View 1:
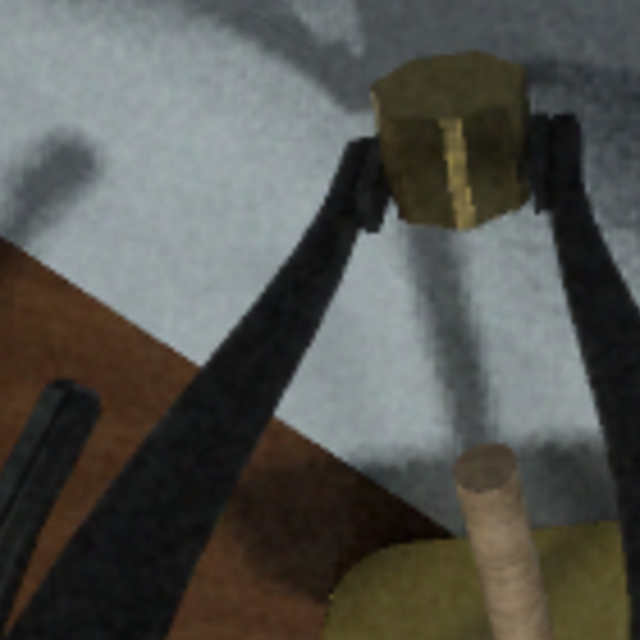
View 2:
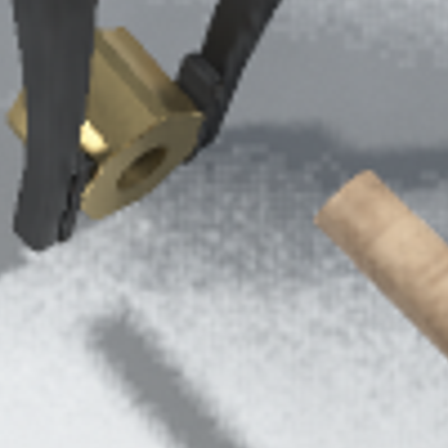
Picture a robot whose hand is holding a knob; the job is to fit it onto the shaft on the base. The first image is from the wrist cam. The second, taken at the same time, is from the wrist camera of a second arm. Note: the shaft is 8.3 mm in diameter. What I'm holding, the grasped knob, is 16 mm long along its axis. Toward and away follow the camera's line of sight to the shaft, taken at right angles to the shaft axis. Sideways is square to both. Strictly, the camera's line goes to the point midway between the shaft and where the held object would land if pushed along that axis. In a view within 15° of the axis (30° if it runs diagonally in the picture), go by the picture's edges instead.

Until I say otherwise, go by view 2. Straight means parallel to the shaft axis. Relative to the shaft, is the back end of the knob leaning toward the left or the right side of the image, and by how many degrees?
Toward the right side, 2.6 degrees
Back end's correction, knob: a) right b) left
b
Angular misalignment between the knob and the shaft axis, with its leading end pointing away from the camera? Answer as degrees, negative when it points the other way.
-1.9
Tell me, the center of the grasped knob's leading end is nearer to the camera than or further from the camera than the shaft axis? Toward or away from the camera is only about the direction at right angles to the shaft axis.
Further
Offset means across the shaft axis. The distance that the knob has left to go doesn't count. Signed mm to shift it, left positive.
-15 mm
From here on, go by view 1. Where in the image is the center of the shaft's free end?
[485, 466]
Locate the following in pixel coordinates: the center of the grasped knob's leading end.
[463, 190]
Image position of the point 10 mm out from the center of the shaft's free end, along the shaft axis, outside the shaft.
[471, 408]
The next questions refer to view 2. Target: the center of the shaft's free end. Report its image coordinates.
[342, 197]
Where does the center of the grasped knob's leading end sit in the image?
[142, 168]
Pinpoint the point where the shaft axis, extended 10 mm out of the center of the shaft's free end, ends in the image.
[280, 134]
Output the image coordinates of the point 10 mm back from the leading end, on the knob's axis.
[97, 114]
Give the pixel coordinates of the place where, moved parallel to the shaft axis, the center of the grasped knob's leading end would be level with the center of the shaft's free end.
[273, 307]
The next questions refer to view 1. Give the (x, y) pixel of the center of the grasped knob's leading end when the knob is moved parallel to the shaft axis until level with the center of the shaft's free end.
[493, 332]
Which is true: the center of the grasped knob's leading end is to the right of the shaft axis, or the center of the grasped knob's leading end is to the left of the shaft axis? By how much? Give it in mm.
5 mm right
